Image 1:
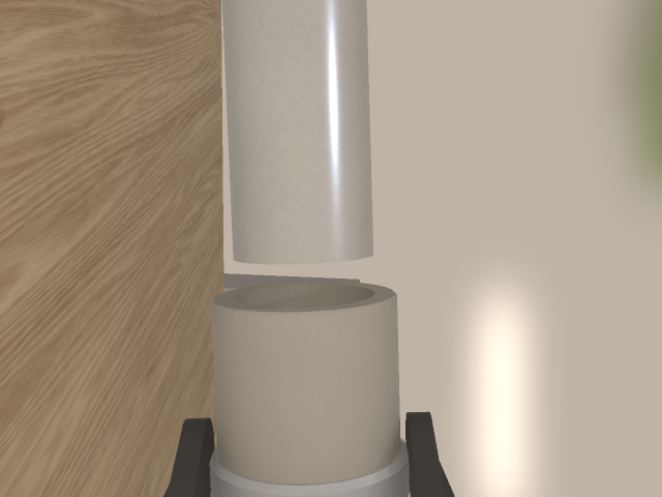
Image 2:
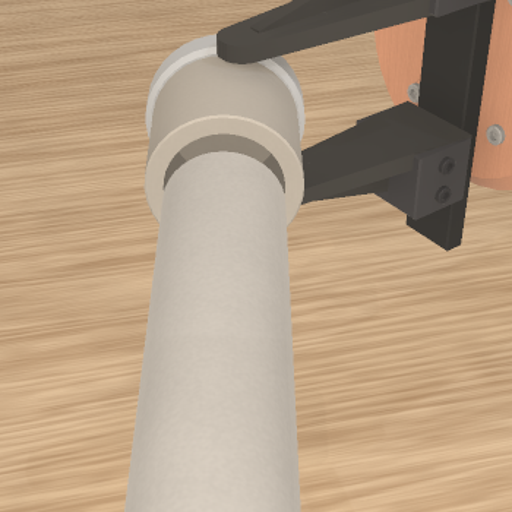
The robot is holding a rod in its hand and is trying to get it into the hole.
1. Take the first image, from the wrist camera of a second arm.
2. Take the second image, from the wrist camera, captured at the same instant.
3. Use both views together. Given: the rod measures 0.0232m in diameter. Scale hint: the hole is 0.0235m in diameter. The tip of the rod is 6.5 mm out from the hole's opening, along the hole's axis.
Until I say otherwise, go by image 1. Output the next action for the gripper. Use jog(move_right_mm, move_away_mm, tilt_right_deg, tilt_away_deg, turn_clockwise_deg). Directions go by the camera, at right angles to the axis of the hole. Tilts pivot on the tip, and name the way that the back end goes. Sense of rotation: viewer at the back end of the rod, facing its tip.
jog(-0.1, 0.0, 0, -1, 0)
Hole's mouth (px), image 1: (304, 294)
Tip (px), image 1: (303, 256)
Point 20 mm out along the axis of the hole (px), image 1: (299, 174)
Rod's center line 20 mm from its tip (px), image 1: (299, 134)
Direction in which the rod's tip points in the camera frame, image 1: [0.03, 1.00, 0.09]
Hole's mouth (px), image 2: (224, 188)
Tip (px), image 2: (224, 206)
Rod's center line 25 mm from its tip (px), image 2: (221, 285)
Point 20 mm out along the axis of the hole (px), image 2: (223, 247)
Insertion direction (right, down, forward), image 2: [-0.01, -0.64, 0.77]
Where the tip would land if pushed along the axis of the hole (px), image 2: (224, 188)
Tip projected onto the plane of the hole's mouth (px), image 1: (305, 294)
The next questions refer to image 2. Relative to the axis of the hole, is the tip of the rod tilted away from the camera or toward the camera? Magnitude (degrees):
0 degrees
